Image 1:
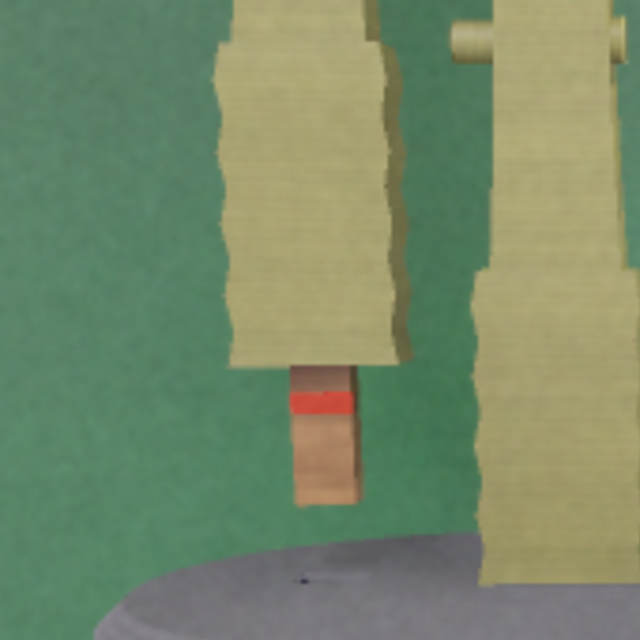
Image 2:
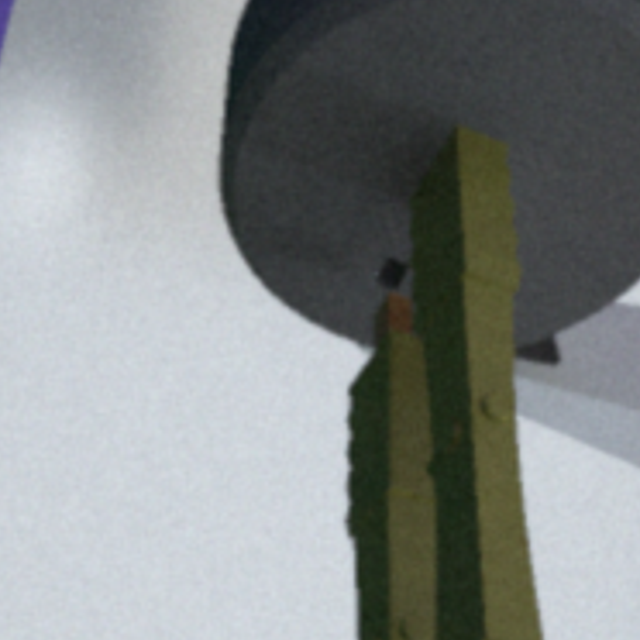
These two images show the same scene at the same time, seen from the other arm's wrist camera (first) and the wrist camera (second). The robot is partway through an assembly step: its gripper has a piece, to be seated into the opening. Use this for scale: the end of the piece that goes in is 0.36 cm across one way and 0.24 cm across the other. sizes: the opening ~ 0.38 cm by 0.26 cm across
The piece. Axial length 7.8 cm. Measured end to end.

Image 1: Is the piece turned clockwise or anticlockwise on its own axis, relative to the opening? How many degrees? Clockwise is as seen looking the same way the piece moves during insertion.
0 deg

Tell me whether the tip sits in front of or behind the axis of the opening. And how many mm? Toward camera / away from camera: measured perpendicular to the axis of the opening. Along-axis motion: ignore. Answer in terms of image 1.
0.0 mm
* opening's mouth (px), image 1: (332, 578)
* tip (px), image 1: (330, 502)
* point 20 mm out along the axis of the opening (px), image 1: (319, 243)
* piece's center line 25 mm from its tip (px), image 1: (310, 77)
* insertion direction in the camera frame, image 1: [0.00, 0.99, 0.15]
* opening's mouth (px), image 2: (391, 274)
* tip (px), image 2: (391, 305)
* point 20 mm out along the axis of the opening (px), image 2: (394, 422)
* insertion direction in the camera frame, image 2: [0.02, -0.85, 0.52]
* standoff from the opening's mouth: 4.6 mm
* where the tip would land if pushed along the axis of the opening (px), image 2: (391, 273)
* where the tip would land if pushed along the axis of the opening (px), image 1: (333, 578)
